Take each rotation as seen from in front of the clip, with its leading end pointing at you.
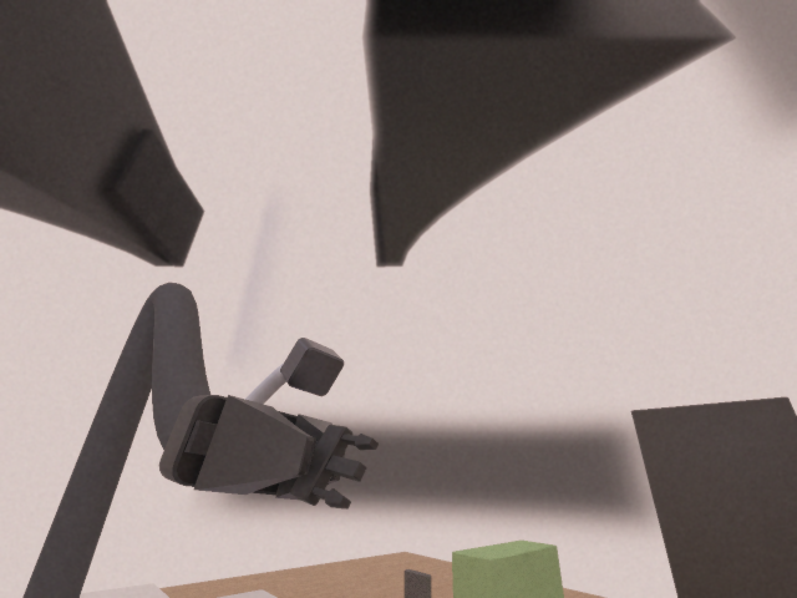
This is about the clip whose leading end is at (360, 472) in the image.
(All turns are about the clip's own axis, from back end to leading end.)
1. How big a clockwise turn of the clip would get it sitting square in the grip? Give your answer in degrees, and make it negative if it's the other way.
-20
